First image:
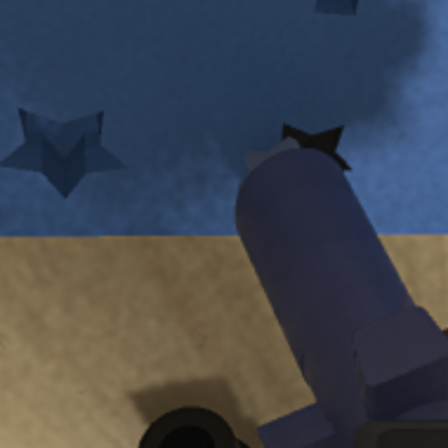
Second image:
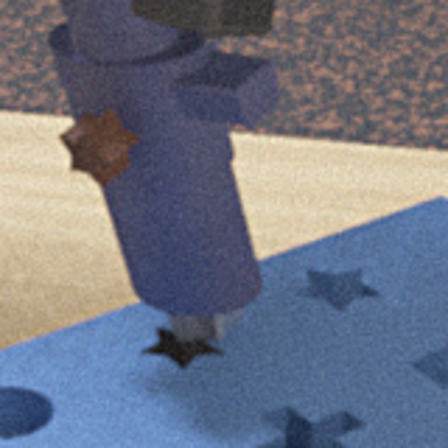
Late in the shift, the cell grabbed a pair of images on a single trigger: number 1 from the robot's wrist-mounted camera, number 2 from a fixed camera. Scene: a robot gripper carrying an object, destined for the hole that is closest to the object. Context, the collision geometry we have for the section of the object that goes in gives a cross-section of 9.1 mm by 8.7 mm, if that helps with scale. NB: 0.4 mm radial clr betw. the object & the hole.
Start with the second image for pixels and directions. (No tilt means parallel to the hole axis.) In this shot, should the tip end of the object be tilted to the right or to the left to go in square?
It should be tilted to the left.
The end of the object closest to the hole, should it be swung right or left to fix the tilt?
It should be swung left.
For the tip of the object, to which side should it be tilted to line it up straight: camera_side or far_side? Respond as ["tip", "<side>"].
["tip", "camera_side"]
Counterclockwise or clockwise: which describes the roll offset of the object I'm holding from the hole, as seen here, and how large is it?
Counterclockwise, 17°.
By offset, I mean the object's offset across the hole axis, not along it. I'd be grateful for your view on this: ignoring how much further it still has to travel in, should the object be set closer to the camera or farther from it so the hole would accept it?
closer
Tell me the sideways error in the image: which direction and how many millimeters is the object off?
Right, 3.3 mm
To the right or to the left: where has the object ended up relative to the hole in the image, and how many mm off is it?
To the right, 3.3 mm
